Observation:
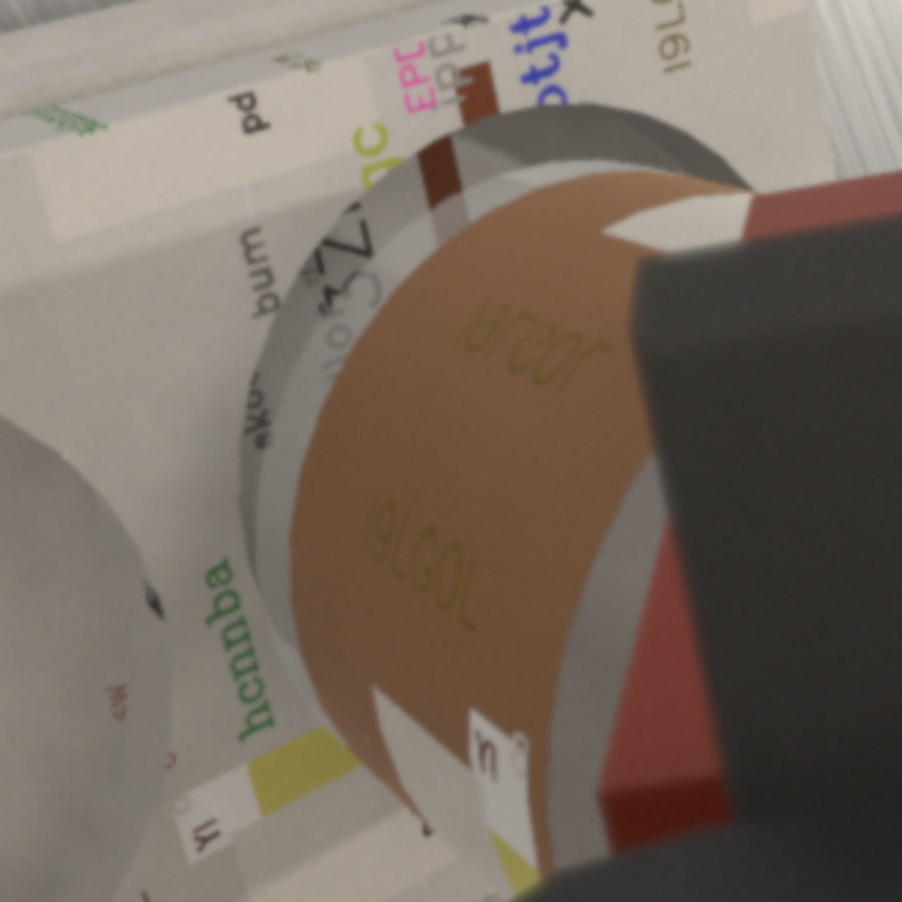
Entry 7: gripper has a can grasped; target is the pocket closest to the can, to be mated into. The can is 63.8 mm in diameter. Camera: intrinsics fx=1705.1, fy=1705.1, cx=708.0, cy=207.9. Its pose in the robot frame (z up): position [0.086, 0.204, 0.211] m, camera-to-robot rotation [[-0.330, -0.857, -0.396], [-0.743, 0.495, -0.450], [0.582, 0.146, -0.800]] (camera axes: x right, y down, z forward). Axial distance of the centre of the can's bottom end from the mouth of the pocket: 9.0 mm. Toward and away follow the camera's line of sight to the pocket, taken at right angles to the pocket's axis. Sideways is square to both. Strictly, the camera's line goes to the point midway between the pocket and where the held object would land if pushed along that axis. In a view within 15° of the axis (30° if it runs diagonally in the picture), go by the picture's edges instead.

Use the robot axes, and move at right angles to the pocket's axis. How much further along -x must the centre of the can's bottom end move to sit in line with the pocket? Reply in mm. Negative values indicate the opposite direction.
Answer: 1

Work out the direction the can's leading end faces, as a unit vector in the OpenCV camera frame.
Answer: [-0.58, -0.15, 0.80]

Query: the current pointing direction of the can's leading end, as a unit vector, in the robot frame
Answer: [0.00, 0.00, -1.00]

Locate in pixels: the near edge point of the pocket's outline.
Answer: (288, 290)

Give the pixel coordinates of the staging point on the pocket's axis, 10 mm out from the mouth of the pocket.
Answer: (608, 455)

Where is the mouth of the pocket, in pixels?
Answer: (557, 430)

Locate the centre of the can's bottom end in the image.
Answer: (556, 475)

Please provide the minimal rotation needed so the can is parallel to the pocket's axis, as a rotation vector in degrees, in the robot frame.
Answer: [0, 0, 0]

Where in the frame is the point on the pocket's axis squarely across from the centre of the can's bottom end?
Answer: (603, 452)

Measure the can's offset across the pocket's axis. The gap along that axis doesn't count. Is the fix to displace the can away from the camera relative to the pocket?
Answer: Yes

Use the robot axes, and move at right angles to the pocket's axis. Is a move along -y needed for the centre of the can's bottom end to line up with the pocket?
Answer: yes

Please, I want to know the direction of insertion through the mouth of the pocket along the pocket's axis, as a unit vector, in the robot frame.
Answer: [0.00, 0.00, -1.00]

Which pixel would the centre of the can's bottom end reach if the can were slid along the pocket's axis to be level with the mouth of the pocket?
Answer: (512, 451)

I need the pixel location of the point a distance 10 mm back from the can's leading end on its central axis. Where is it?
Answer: (610, 504)
